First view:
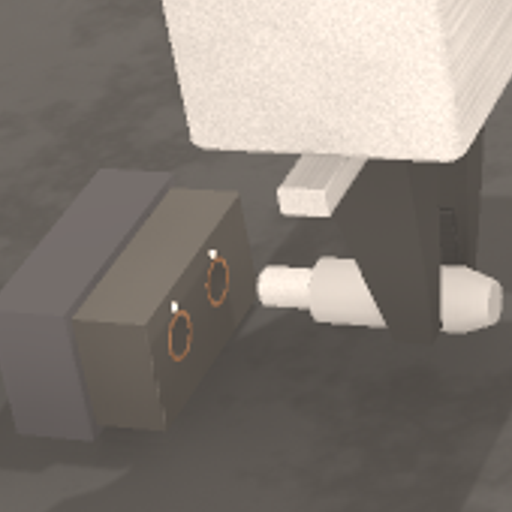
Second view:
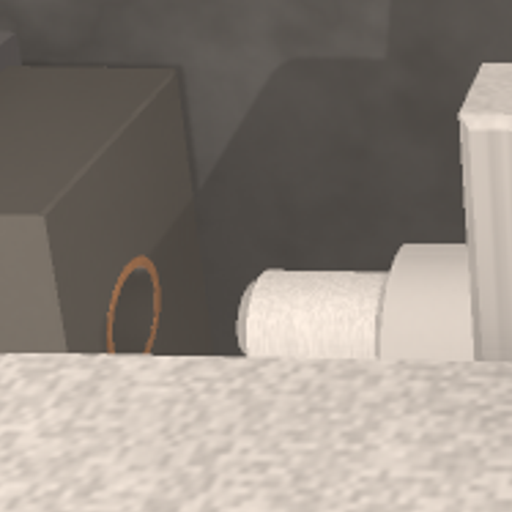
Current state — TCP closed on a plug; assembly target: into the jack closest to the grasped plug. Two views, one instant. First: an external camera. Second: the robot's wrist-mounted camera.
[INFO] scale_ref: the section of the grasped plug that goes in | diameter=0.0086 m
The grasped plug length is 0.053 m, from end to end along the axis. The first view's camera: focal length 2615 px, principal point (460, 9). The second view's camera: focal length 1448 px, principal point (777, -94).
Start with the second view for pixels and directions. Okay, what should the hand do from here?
It's lined up and straight, so guide it straight in.
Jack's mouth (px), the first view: (217, 281)
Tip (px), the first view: (262, 285)
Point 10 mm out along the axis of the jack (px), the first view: (259, 284)
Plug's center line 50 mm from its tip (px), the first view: (479, 301)
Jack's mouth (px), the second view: (134, 316)
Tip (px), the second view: (249, 317)
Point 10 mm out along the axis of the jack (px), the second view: (242, 318)
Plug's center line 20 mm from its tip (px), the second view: (466, 321)
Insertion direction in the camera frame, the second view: [-1.00, -0.02, 0.00]
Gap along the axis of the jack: 1.06 cm
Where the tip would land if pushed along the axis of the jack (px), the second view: (134, 315)
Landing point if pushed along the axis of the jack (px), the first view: (217, 282)
